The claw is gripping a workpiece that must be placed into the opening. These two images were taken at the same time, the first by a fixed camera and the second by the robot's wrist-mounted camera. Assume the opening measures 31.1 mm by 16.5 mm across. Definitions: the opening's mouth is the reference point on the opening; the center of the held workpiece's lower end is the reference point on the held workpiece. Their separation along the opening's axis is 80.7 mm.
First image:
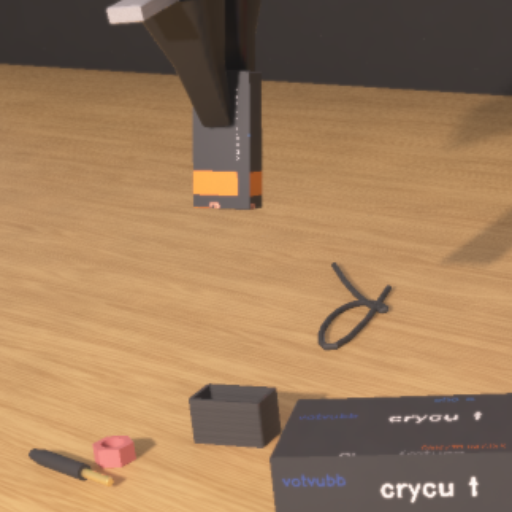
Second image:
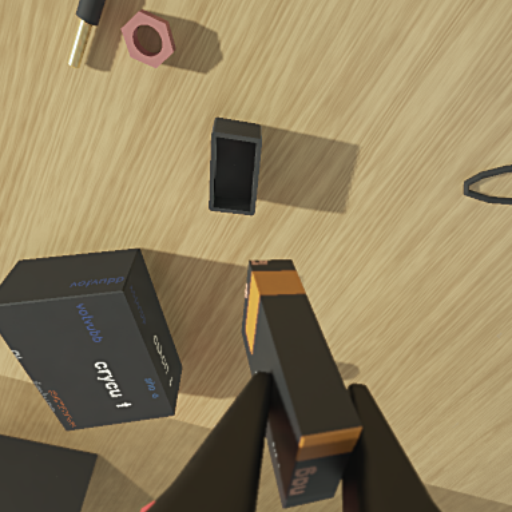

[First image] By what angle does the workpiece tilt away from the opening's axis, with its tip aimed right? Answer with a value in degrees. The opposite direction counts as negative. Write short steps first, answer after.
Tip at (227, 207)
50 mm back along its center line: (226, 87)
If it were straight, that would be at (214, 89)
The difference has a component of 13.2 px right
At about 2.4 px/mm, that's 13.2 / 2.4 = 5.5 mm
Its rear end leans asin(5.5 / 50) = 6° that way, so its tip points left
So: -6
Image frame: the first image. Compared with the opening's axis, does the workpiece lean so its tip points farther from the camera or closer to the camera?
closer
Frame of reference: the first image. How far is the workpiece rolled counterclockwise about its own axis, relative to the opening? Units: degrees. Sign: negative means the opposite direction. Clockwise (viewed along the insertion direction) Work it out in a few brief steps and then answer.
Across its tip, its midline runs from (200, 206) to (256, 209)
Matched to the opening, that would run from (200, 206) to (256, 209)
So it's rolled about 0°
So: 0
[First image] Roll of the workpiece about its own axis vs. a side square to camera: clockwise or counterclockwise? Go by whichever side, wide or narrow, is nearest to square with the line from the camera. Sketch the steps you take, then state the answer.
Across its tip, its midline runs from (200, 206) to (256, 209)
Square to the camera, that would run from (196, 207) to (259, 208)
So it's rolled about 27° clockwise
So: clockwise
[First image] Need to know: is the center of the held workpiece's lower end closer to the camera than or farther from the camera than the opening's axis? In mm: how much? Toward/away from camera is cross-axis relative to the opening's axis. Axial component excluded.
8.5 mm farther
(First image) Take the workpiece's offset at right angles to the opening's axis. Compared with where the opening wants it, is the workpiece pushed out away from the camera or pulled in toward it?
Pushed out
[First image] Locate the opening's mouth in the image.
(232, 393)
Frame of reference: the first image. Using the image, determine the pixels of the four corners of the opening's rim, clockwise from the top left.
(192, 398), (209, 385), (272, 388), (256, 402)
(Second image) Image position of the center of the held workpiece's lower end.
(265, 296)
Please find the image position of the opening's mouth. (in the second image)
(234, 176)
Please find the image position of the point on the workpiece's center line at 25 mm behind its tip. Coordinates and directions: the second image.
(284, 358)
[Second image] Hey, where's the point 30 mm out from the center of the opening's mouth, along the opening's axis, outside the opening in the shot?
(232, 207)
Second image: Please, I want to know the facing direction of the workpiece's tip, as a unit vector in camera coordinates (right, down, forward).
[-0.32, -0.64, 0.70]
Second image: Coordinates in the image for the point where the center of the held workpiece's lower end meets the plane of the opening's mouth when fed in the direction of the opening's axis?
(260, 185)
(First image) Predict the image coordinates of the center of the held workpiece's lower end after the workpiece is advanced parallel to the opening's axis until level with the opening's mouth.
(248, 384)
